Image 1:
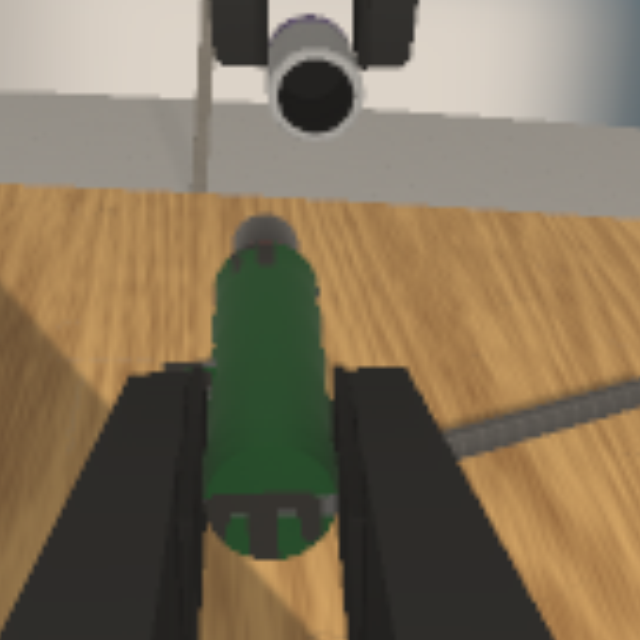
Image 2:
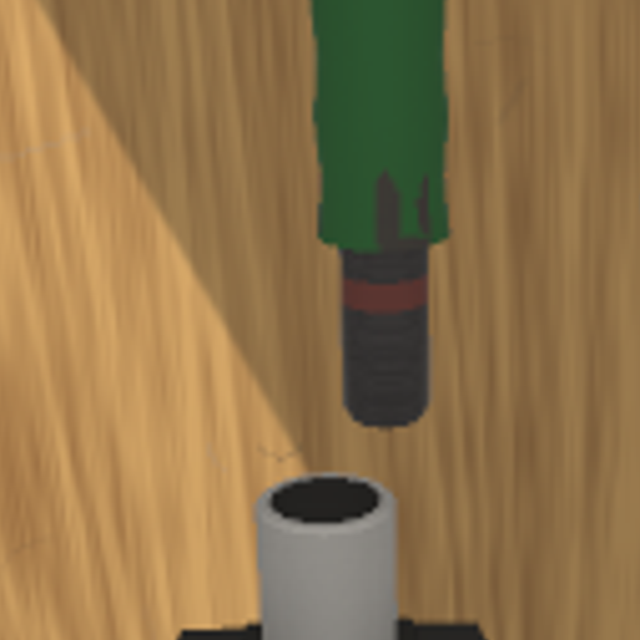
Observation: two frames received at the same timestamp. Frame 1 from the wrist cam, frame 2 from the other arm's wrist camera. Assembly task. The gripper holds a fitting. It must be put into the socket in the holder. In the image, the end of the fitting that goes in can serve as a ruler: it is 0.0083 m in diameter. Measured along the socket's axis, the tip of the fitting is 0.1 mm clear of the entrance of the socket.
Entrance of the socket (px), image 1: (315, 96)
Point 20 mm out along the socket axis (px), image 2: (318, 270)
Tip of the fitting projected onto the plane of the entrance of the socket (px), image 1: (265, 241)

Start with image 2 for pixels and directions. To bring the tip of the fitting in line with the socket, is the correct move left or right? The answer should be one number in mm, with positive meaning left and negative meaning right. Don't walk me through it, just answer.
5.7

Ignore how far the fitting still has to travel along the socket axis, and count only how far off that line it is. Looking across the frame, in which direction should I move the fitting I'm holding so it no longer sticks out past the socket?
To the left.
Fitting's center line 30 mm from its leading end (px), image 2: (380, 102)

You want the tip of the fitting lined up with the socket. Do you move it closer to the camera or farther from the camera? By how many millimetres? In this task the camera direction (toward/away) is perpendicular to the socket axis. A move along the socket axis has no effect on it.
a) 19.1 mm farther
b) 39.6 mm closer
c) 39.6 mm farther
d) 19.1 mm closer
d

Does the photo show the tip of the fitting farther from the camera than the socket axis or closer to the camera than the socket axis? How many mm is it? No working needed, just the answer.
Farther, 19.1 mm
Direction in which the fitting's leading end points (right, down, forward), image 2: [0.04, 0.89, 0.45]
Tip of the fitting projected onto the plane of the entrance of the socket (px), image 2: (386, 416)
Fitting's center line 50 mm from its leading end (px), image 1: (269, 413)
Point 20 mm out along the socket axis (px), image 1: (323, 139)
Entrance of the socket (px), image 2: (325, 499)
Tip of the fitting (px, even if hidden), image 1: (265, 241)
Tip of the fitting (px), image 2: (386, 414)

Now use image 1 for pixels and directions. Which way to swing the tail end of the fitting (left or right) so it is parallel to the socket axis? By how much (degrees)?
0.0°
